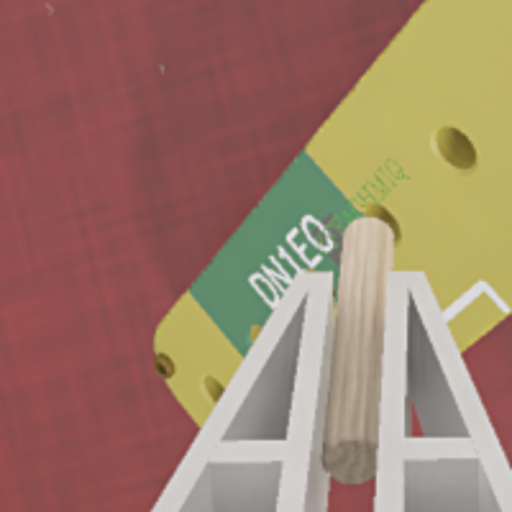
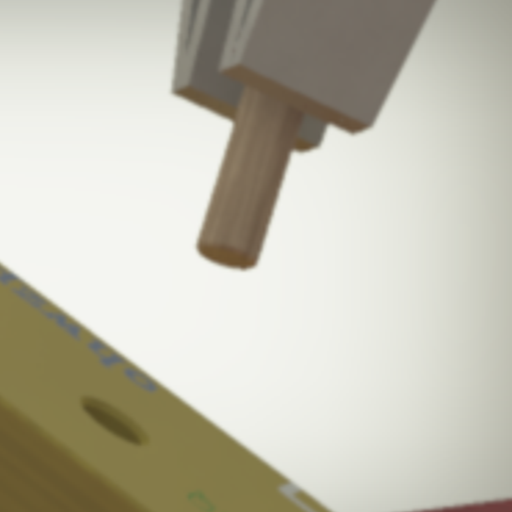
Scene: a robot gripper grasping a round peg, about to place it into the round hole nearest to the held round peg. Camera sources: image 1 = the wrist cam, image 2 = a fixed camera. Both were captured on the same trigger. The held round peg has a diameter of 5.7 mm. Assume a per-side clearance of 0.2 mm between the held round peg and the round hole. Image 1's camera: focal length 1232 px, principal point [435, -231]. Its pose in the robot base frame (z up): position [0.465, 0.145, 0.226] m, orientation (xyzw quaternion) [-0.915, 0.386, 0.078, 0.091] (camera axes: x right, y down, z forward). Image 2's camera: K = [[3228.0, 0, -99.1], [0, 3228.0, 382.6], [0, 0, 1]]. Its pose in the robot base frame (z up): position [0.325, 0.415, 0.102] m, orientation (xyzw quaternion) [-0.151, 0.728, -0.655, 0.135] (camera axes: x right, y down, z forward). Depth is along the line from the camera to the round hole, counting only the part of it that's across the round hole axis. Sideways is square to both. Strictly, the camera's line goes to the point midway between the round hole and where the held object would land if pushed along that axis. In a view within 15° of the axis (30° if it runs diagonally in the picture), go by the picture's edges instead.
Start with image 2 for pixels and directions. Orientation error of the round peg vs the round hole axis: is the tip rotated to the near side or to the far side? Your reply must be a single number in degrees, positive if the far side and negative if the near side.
-31
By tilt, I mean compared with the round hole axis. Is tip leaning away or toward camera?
toward
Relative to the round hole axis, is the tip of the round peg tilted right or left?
right
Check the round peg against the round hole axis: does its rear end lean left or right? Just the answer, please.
left
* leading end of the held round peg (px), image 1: [368, 236]
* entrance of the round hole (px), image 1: [453, 150]
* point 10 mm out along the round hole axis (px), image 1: [407, 196]
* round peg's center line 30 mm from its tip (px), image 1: [353, 452]
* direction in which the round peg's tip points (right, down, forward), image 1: [0.00, -0.31, 0.95]
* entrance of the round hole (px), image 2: [114, 421]
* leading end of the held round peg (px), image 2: [225, 258]
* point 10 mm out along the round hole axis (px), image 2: [175, 330]
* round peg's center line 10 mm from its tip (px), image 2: [257, 154]
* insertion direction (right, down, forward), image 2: [-0.51, 0.80, 0.31]
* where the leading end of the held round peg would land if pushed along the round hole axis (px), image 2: [116, 421]
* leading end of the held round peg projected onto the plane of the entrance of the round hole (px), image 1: [453, 151]
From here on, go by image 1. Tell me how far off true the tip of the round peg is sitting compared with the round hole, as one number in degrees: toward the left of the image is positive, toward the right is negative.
25°
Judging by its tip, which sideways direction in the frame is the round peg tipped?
Left
